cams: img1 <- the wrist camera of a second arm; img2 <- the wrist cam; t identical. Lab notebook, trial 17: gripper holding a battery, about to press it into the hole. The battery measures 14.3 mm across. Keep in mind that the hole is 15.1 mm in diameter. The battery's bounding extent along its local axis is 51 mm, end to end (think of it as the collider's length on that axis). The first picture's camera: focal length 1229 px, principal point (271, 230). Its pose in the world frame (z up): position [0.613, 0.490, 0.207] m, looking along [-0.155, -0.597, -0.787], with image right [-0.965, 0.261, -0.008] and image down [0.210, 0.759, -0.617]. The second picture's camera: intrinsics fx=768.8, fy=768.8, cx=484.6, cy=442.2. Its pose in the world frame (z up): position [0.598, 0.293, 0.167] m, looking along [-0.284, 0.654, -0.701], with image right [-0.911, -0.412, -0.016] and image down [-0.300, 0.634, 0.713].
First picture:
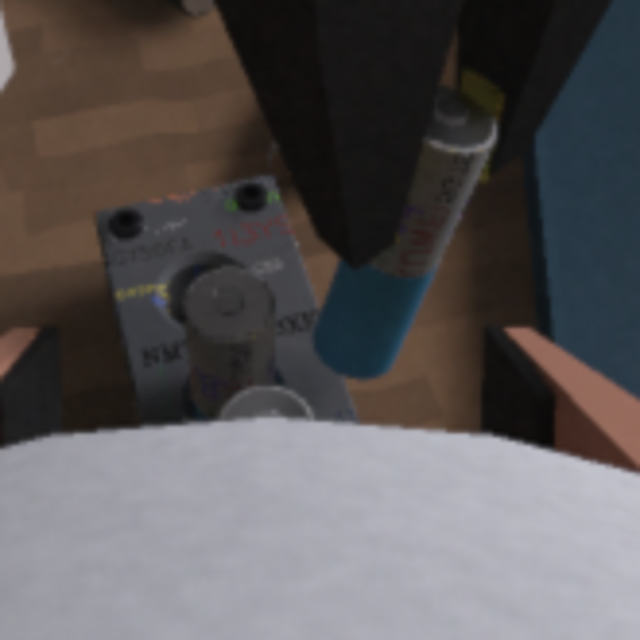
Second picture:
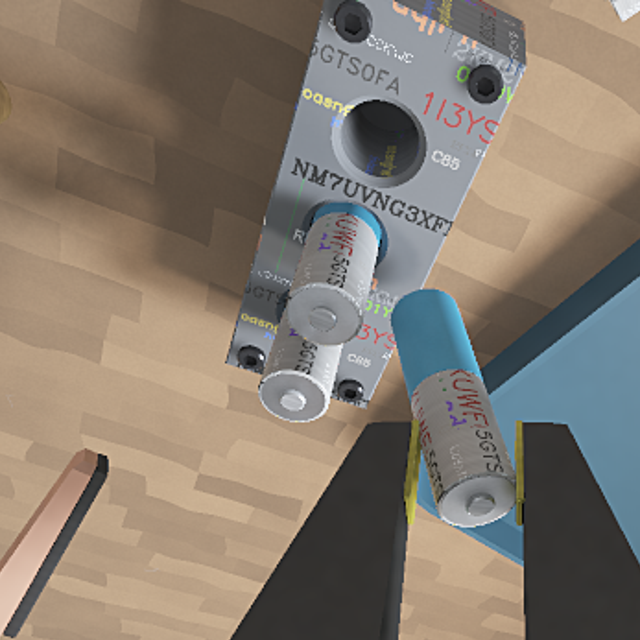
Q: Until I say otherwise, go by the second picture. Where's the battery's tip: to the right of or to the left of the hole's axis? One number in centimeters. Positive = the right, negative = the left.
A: 1.45

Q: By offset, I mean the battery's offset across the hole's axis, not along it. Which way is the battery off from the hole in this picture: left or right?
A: right
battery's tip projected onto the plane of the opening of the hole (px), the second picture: (428, 284)

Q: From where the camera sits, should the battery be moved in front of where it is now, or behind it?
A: in front

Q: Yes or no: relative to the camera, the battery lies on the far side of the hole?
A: Yes
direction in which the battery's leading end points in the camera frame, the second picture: [-0.23, -0.72, 0.65]
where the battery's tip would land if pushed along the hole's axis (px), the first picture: (350, 383)
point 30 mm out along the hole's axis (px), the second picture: (358, 224)
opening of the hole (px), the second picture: (379, 143)
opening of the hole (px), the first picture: (204, 291)
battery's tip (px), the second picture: (424, 315)

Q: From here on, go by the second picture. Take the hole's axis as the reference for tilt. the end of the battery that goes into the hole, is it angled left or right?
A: left

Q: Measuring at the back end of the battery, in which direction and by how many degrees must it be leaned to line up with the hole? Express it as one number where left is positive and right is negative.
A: +15°
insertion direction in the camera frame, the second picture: [0.02, -0.71, 0.70]
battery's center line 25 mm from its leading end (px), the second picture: (448, 398)
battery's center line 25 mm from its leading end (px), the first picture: (396, 241)
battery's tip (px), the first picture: (353, 346)
